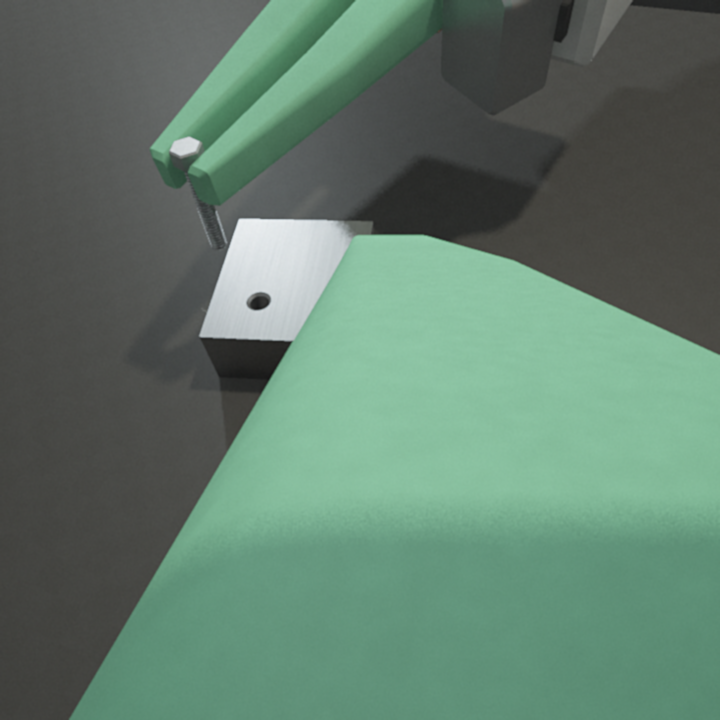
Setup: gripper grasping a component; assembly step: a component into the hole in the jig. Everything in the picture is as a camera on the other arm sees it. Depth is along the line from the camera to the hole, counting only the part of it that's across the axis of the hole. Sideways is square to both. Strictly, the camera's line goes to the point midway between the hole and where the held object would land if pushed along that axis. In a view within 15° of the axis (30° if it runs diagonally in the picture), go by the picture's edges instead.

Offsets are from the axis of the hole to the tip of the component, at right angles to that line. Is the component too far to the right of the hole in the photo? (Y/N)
N
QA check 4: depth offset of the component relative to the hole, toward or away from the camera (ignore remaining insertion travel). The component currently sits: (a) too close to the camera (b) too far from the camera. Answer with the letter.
b
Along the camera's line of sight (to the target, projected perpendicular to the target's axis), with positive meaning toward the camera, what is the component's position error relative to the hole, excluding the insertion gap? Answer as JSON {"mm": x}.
{"mm": -11.3}
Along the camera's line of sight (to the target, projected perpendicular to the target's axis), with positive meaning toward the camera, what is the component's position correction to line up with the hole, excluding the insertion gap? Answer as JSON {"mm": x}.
{"mm": 11.3}
